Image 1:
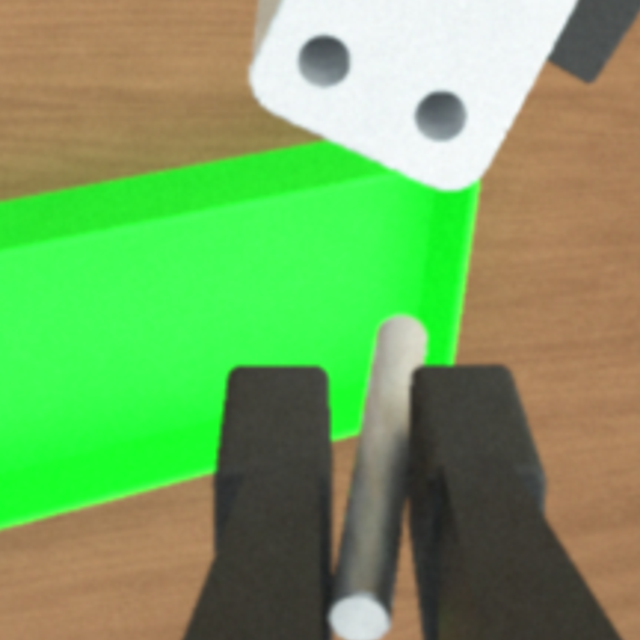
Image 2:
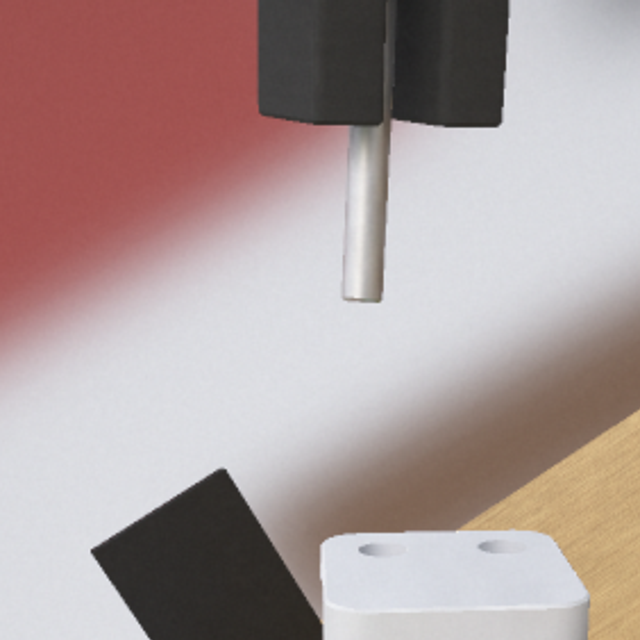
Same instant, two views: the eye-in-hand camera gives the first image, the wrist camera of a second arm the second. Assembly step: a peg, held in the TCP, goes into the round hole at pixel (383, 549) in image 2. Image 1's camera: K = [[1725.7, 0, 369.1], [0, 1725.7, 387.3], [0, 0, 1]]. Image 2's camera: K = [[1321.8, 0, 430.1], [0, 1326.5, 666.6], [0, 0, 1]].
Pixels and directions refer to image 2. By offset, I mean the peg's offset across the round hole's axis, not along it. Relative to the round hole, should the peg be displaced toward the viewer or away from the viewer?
Toward the viewer
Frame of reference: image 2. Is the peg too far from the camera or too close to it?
Too far from the camera, by 15.5 mm.
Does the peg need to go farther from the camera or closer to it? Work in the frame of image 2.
Closer to the camera, by 15.5 mm.
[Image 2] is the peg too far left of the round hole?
yes
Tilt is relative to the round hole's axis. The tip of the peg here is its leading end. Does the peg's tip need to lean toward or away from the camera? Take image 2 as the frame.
It needs to lean away from the camera.
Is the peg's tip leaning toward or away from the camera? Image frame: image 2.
It's leaning toward the camera.
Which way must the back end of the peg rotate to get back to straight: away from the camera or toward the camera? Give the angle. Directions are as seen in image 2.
Toward the camera, 7.8°
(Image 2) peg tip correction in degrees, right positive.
3.6
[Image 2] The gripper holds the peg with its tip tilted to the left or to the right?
The tip is tilted to the left.
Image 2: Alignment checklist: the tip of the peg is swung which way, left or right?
left
